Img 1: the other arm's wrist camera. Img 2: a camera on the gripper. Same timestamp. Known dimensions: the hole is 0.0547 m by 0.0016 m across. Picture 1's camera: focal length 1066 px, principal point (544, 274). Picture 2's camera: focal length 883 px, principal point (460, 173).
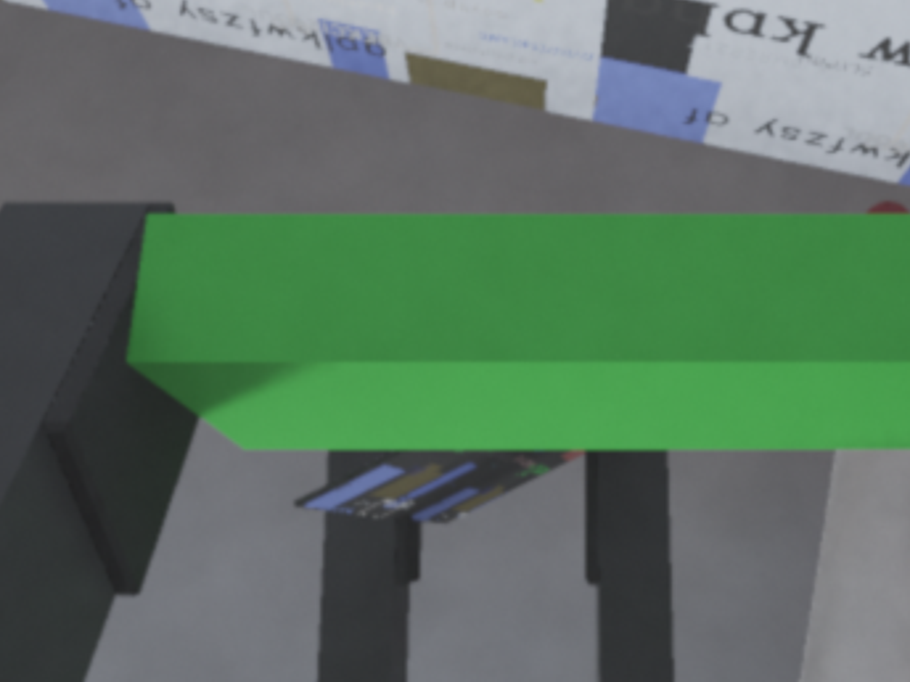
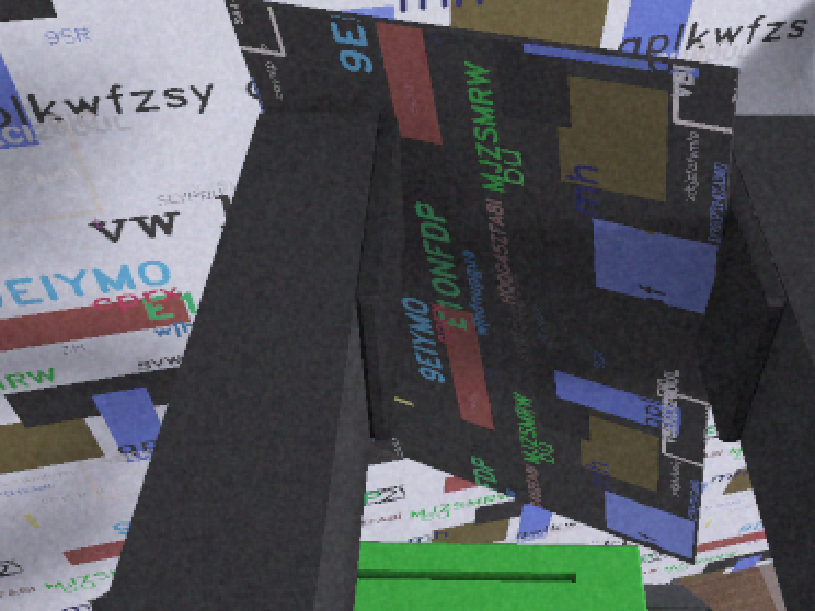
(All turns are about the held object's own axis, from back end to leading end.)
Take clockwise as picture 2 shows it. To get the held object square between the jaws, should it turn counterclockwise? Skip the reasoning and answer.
yes
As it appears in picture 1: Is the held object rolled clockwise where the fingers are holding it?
no
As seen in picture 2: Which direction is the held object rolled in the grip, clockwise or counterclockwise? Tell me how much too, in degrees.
clockwise, 25.5°
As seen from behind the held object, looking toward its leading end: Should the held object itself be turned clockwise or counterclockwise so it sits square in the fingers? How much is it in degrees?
counterclockwise, 25.5°
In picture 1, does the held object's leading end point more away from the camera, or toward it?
toward
